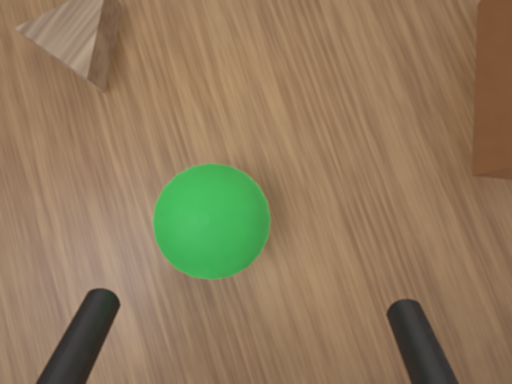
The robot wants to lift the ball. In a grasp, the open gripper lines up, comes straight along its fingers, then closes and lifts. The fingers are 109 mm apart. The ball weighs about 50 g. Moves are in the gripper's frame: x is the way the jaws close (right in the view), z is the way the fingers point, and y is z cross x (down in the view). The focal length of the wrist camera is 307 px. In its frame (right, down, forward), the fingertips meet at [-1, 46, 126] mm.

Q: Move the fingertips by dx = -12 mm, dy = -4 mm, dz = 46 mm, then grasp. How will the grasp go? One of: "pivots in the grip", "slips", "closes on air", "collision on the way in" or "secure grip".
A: secure grip
